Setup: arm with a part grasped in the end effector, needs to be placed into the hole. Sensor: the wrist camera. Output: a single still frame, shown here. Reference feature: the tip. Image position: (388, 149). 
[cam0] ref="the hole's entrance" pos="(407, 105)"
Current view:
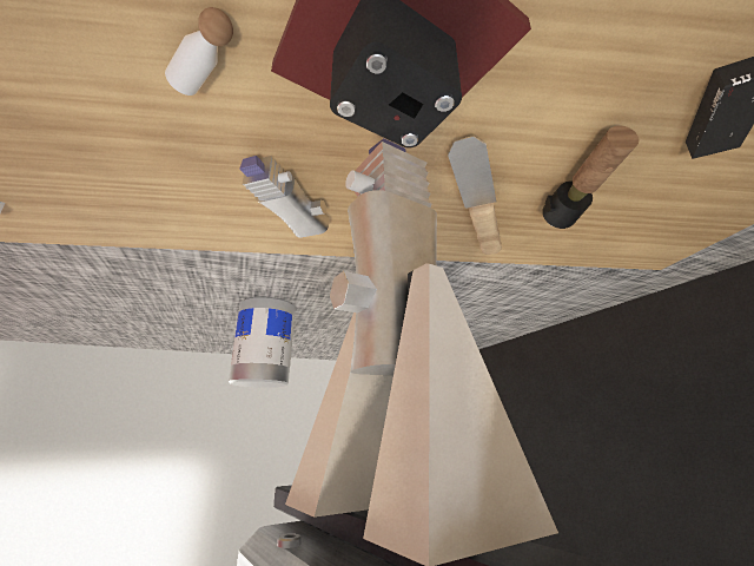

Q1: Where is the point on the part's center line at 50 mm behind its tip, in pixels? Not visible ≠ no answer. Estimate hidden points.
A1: (399, 303)

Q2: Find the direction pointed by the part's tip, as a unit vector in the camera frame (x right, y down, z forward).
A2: [-0.04, -0.93, 0.37]

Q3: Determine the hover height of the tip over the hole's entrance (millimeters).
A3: 23.6 mm

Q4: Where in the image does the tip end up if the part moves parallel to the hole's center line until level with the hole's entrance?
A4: (387, 92)

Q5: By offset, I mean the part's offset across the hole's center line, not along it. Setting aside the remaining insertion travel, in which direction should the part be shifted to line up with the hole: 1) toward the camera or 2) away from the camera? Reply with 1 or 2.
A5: 2

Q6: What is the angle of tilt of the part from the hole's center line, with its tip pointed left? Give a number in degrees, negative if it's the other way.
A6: 2

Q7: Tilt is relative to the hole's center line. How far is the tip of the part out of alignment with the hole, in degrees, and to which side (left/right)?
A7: 2 degrees, left

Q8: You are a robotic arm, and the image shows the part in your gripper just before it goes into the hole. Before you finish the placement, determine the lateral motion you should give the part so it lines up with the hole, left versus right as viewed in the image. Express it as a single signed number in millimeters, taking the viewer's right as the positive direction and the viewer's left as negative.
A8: +6.4 mm

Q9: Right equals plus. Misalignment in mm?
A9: -6.4 mm
